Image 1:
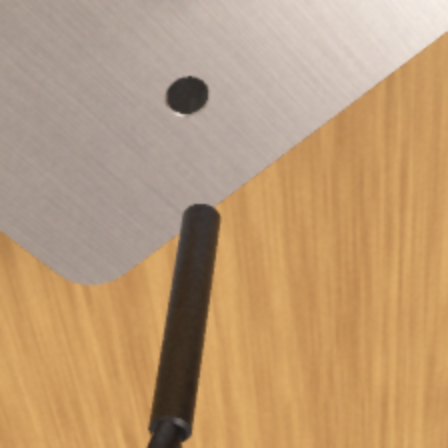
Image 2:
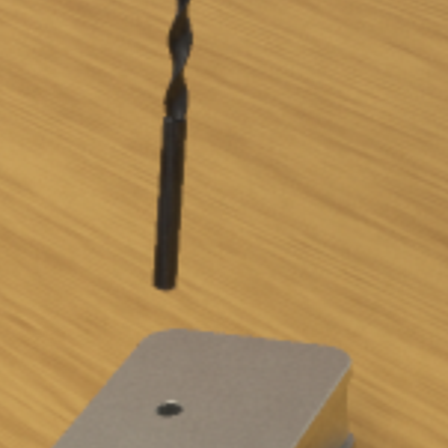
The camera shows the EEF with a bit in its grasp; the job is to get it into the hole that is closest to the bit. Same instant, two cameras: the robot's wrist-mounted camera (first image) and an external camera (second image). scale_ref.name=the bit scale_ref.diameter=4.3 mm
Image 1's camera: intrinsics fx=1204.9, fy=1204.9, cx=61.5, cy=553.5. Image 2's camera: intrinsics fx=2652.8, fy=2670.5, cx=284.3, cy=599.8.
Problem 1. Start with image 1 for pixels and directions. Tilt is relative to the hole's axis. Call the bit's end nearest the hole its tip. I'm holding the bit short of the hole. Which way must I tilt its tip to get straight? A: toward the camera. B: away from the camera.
B
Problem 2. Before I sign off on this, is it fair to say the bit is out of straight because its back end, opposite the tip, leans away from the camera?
Yes
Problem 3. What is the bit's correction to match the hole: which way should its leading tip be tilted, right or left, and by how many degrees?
Left, 10 degrees
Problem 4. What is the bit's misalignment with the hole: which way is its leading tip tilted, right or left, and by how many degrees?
Right, 10 degrees
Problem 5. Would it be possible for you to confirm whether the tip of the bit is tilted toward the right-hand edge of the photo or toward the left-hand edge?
It is tilted toward the right-hand edge.
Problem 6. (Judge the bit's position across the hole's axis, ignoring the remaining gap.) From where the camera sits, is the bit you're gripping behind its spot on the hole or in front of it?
In front
